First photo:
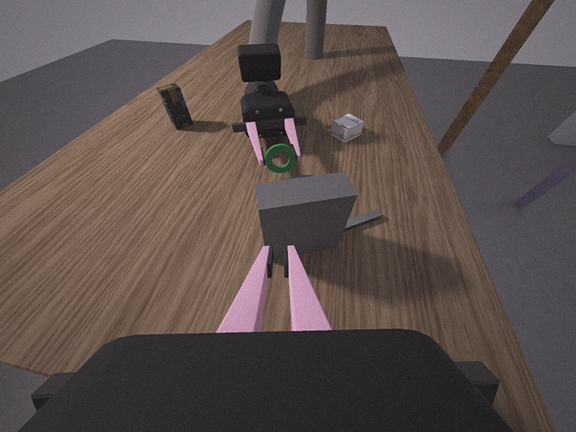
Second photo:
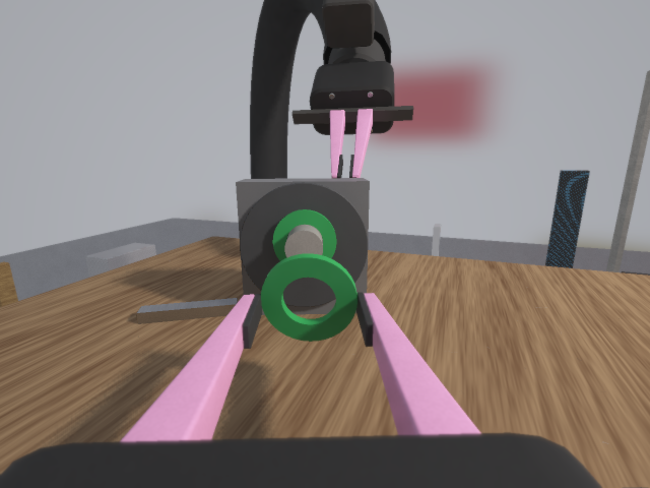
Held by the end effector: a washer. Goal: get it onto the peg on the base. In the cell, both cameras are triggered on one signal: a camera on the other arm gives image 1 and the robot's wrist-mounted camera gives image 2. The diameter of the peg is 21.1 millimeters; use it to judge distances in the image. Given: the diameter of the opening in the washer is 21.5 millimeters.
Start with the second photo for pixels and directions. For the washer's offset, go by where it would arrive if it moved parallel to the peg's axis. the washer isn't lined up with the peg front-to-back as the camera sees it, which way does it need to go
forward, toward the camera

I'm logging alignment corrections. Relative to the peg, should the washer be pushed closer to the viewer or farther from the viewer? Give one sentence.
It should be pushed closer to the viewer.

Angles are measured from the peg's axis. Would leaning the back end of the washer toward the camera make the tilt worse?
No

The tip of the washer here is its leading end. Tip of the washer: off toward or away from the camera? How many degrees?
Toward, 8°

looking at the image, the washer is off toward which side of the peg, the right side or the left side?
the right side

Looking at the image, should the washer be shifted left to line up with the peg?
Yes
